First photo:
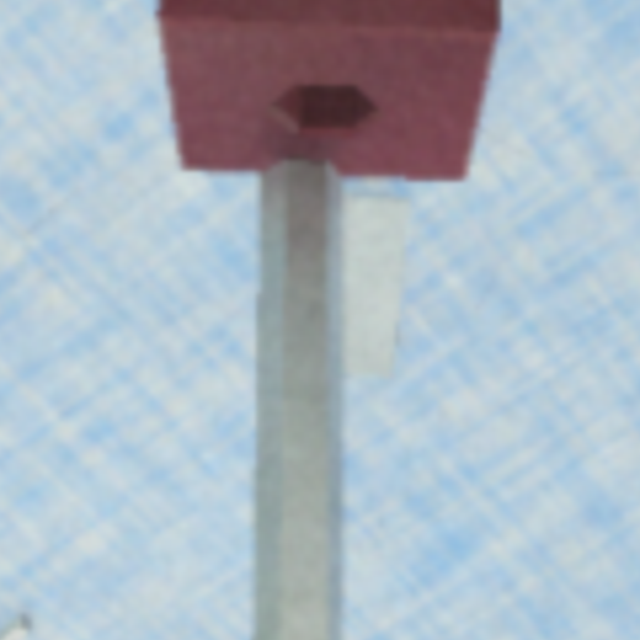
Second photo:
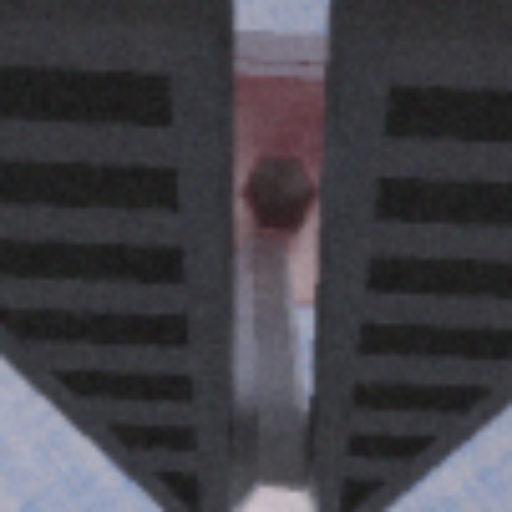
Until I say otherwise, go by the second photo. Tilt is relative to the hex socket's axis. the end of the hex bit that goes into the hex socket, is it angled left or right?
left

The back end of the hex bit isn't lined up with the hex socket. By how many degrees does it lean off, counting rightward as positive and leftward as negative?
+2°

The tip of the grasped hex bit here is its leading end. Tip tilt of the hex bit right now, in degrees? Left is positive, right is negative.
+2°

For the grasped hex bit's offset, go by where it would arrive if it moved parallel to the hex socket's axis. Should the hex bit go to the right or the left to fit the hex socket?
It should go to the right.

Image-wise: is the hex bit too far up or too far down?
Too far down

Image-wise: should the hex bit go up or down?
Up

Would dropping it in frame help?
No

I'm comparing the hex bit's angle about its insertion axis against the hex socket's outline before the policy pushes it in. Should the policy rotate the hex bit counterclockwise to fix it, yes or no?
Yes.

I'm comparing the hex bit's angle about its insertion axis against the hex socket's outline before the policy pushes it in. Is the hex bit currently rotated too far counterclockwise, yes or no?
No.
